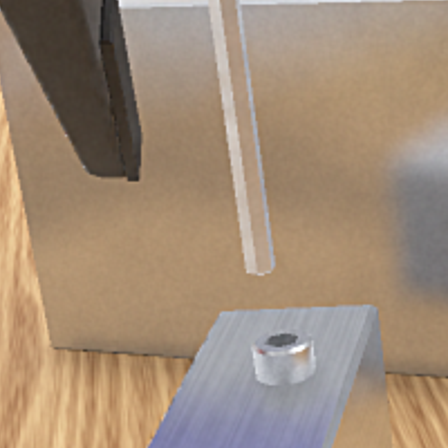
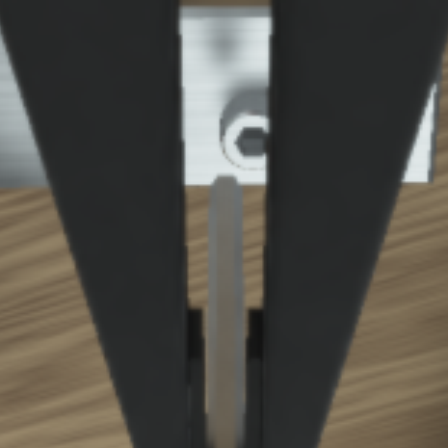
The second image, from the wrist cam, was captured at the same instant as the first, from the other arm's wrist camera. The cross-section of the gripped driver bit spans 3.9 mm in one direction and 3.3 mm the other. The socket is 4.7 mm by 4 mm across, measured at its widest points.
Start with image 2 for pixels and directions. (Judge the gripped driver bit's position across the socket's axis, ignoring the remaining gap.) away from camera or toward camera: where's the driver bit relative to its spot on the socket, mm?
toward camera, 1 mm

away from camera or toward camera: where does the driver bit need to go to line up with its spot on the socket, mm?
away from camera, 1 mm

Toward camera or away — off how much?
1 mm toward the camera.

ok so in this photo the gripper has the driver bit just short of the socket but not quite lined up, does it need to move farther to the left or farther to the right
farther to the right

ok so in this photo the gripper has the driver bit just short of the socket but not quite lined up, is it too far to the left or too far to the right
too far to the left
